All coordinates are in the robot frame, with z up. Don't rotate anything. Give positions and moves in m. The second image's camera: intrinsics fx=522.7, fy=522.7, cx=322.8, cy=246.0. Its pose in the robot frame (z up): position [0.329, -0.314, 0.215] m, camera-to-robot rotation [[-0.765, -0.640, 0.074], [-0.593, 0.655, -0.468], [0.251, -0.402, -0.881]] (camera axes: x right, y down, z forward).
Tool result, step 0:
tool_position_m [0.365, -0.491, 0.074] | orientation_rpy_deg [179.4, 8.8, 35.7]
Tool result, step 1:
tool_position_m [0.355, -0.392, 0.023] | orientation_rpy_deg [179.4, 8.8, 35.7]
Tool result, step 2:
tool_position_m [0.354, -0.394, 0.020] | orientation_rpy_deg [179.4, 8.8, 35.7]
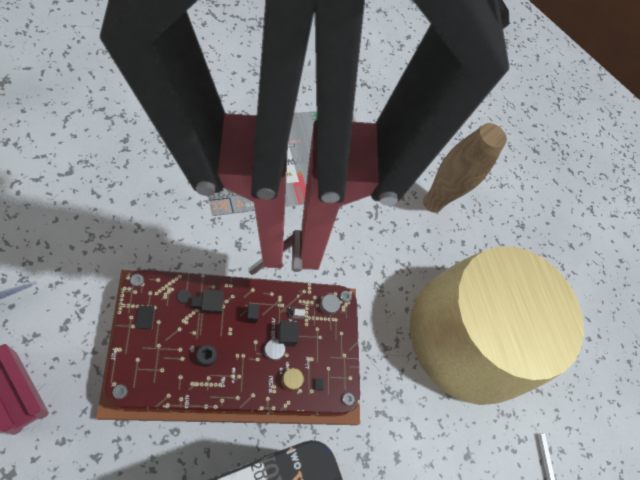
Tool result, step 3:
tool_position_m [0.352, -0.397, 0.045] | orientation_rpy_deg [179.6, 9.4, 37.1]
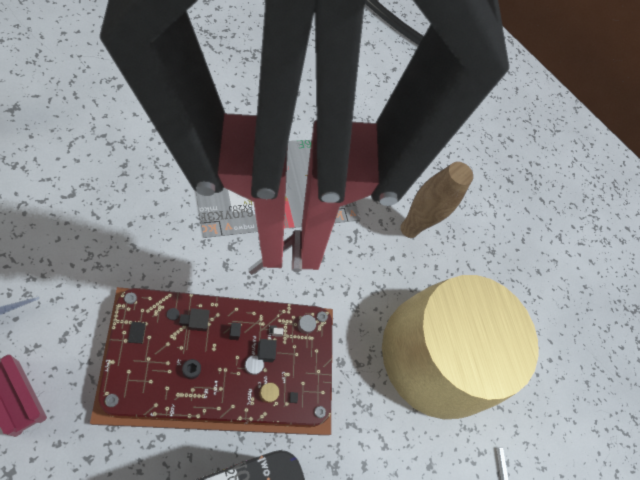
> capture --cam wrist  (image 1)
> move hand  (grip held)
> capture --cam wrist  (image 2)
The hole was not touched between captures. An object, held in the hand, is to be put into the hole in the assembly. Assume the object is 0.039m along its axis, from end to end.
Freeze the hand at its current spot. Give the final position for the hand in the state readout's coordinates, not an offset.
[0.352, -0.397, 0.045]
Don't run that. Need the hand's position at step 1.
[0.355, -0.392, 0.023]
